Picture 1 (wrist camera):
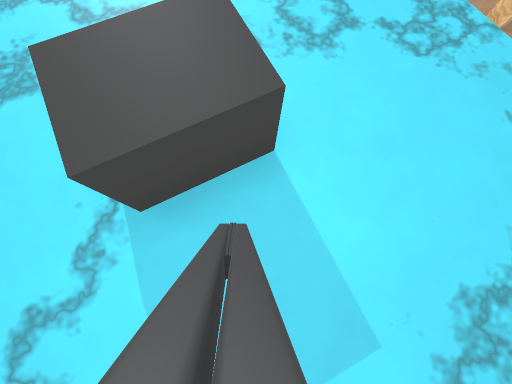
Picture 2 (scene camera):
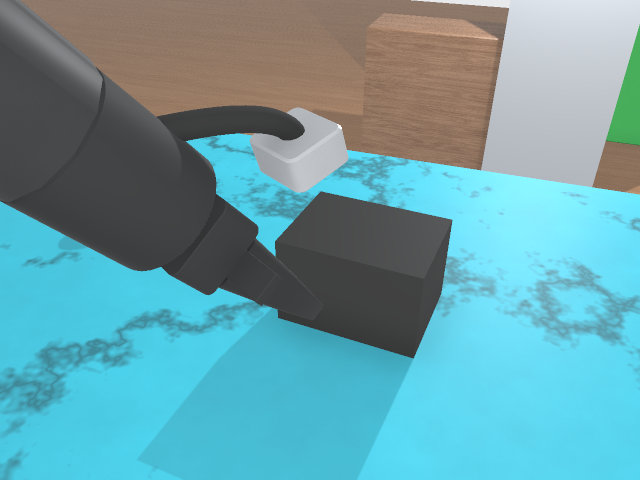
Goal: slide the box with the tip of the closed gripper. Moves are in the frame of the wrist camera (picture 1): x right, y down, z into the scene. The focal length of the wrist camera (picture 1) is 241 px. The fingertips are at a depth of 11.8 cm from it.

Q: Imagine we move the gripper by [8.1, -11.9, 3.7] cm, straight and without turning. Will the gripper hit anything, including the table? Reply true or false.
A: false
